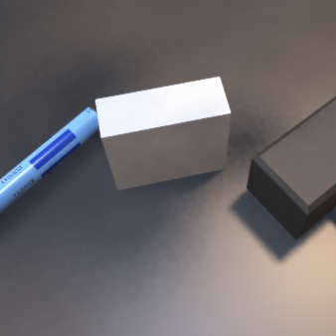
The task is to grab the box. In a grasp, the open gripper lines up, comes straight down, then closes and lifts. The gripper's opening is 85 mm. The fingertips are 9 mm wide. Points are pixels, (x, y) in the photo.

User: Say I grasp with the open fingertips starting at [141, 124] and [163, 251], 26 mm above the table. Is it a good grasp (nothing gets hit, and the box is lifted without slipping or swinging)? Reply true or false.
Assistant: true
